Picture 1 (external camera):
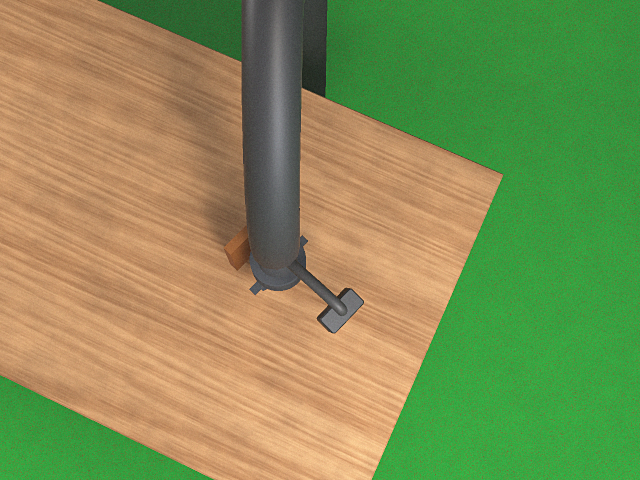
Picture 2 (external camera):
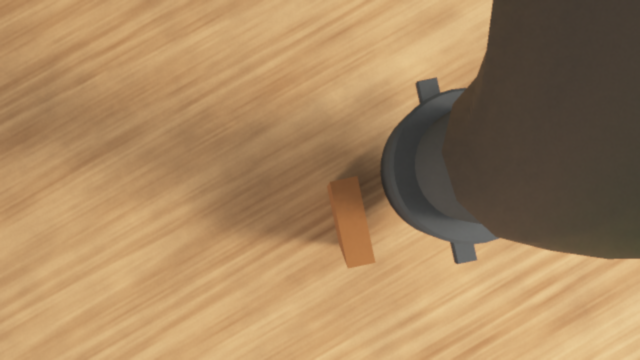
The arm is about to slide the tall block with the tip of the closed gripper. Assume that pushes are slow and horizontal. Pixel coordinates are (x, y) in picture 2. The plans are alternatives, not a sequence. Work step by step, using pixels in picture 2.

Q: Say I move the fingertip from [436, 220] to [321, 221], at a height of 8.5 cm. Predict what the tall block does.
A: Center of mass: [346, 217]
The push is 8.5 cm up, and the edge of the base is 0.8 cm past the center of mass.
Tipping takes table friction over about 0.1, and most tables have more.
Answer: It starts to tip over.

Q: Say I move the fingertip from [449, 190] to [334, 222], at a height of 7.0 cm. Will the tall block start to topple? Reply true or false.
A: Center of mass: [346, 217]
The push is 7.0 cm up, and the edge of the base is 0.7 cm past the center of mass.
Tipping takes table friction over about 0.1, and most tables have more.
Answer: true
